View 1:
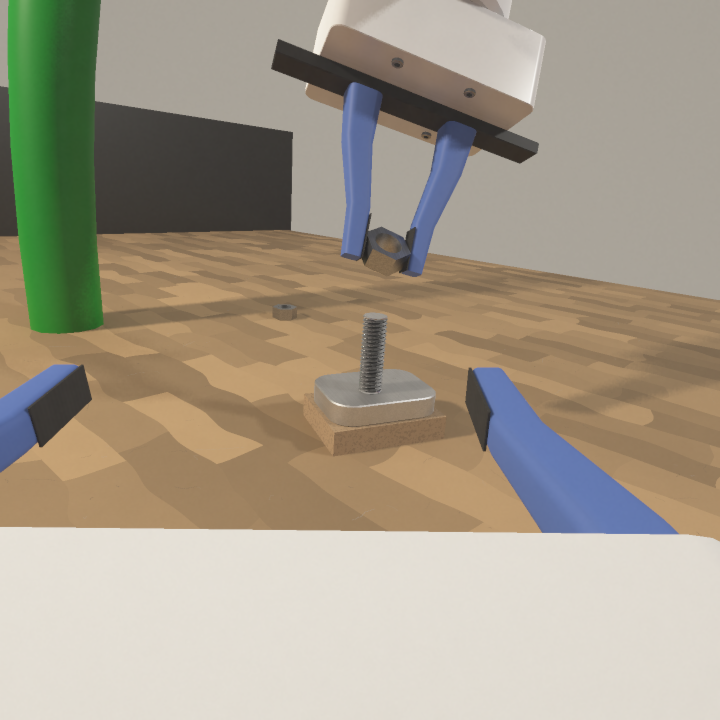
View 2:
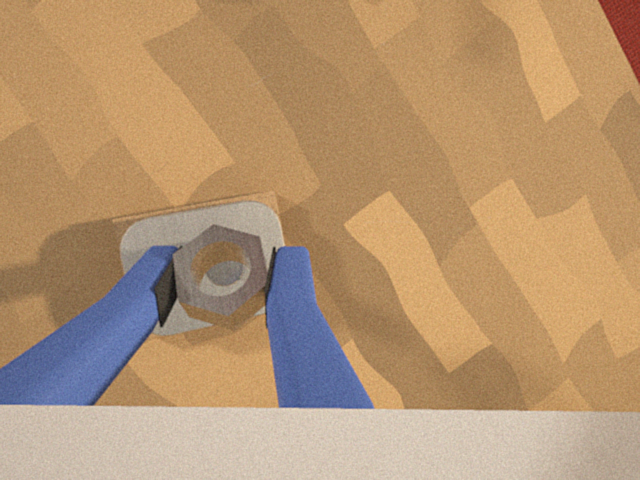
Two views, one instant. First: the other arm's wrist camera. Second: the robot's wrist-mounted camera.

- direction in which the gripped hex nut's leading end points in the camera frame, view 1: [-0.36, 0.60, 0.71]
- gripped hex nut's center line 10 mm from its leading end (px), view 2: (220, 268)
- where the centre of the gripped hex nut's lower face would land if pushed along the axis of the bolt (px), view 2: (223, 270)
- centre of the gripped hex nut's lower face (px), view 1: (379, 259)
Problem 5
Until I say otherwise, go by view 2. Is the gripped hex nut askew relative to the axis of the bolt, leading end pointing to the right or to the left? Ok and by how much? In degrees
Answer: right, 11°
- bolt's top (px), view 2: (224, 266)
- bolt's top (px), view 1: (375, 315)
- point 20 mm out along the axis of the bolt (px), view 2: (228, 276)
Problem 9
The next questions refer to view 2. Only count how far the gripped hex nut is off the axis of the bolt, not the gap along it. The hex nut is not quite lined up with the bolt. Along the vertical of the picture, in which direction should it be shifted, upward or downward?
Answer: Upward
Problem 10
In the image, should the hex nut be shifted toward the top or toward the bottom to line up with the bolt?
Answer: Toward the top
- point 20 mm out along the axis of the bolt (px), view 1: (378, 273)
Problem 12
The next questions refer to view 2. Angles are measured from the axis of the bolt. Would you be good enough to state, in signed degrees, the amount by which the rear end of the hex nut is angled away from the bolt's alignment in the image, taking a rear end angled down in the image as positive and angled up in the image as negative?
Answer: -32°
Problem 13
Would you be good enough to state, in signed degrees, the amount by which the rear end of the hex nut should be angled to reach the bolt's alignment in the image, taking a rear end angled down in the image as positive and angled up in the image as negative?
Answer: +32°
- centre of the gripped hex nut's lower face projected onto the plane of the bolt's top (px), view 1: (375, 314)
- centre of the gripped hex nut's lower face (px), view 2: (228, 286)
